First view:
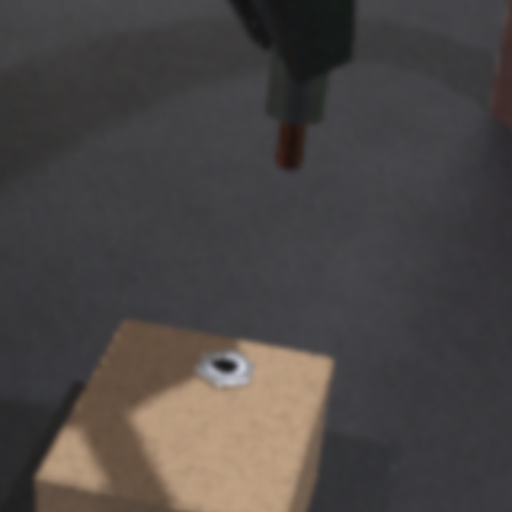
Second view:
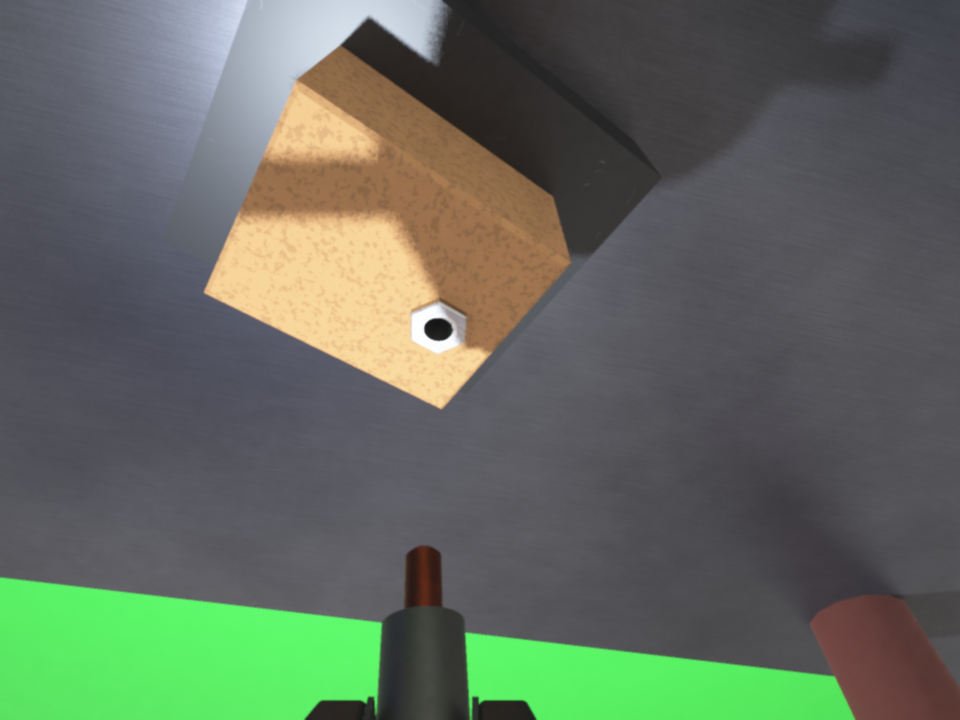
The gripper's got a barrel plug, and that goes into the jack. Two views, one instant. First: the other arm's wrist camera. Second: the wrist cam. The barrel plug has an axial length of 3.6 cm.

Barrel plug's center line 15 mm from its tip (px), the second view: (423, 655)
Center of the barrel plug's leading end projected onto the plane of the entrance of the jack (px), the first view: (267, 358)

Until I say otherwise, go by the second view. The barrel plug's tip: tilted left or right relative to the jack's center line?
Left

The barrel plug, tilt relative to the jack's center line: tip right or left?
Left

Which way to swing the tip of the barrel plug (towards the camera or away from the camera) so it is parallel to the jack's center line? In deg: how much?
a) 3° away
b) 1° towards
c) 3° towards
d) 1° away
a

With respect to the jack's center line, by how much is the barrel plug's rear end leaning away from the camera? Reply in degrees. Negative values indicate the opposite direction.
3
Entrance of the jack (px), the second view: (438, 329)
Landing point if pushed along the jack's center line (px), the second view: (440, 365)
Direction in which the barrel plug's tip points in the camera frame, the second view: [-0.08, -0.66, 0.75]
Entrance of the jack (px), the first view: (225, 365)
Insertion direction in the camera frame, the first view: [-0.08, 0.79, 0.61]

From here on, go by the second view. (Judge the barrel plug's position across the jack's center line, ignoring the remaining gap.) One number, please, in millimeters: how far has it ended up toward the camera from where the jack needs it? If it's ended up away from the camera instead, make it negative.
-9.6 mm

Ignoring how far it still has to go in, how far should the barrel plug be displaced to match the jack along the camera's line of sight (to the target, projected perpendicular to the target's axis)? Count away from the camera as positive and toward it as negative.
-9.6 mm
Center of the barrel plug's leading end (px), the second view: (423, 551)

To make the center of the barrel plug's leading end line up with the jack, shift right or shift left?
Left

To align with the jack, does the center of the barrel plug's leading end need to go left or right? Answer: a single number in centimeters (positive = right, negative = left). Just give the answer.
-0.13
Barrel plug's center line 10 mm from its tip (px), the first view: (294, 119)
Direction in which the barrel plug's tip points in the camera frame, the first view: [-0.10, 0.84, 0.53]
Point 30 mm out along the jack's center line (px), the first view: (236, 243)
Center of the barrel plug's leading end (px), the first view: (288, 167)

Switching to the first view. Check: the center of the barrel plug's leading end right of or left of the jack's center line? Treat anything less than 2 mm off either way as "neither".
Right

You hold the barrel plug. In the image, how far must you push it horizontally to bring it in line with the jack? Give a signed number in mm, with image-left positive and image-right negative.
+8.7 mm
